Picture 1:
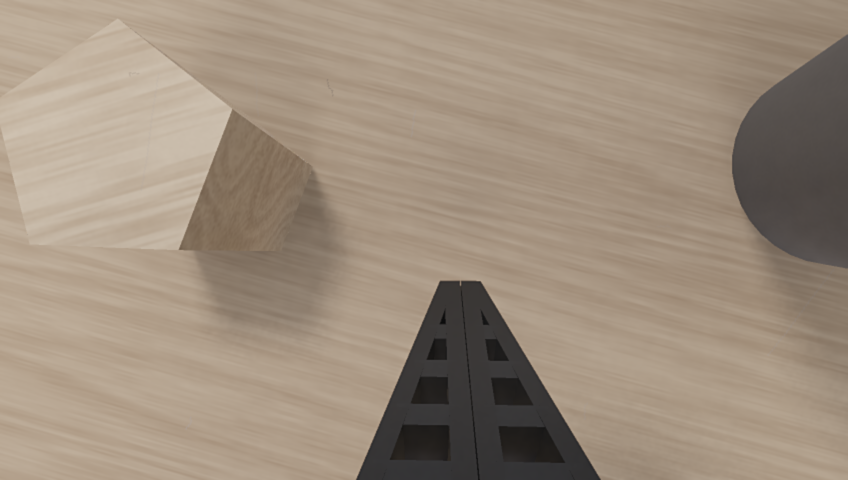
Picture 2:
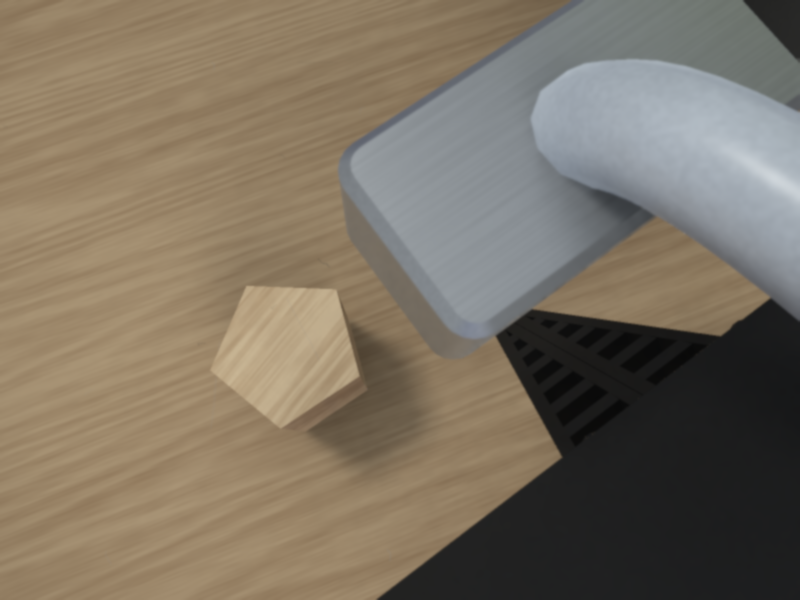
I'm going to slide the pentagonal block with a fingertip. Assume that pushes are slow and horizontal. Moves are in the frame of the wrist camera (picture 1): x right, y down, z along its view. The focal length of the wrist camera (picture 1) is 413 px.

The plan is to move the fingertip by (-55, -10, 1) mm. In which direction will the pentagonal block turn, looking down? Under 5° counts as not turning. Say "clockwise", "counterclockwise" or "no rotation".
clockwise
